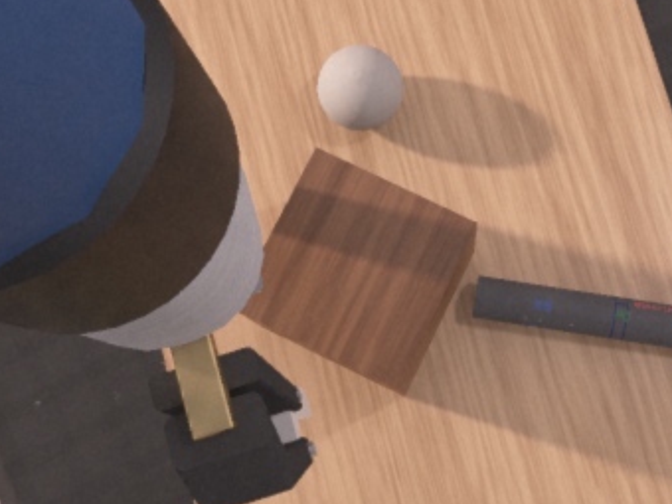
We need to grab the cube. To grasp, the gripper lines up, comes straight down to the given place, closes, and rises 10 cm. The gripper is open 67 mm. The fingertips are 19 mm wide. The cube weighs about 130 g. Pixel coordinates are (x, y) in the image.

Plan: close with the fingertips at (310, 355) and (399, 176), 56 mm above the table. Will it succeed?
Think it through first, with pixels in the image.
Way in: clear.
The fingers overlap it by 4 mm from their tips.
Width at the pads: 60 mm
Once gripped, the pads press on it head-on.
Weight: about 130 g
Center of mass: (362, 278), 1 mm horizontally from the middle of where it's gripped
The pads can hold that.
Answer: Yes.
